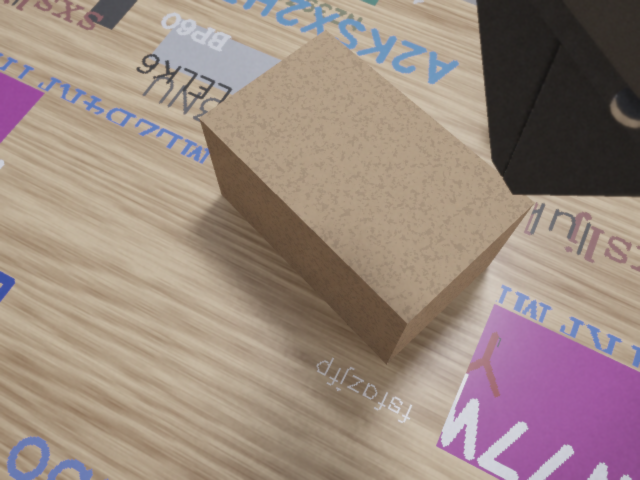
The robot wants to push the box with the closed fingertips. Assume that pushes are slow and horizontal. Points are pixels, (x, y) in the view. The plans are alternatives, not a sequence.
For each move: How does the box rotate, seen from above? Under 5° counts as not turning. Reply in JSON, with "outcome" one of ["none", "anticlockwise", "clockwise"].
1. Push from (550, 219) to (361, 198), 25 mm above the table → {"outcome": "clockwise"}
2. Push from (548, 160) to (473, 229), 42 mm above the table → {"outcome": "clockwise"}
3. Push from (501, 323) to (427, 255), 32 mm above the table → {"outcome": "none"}
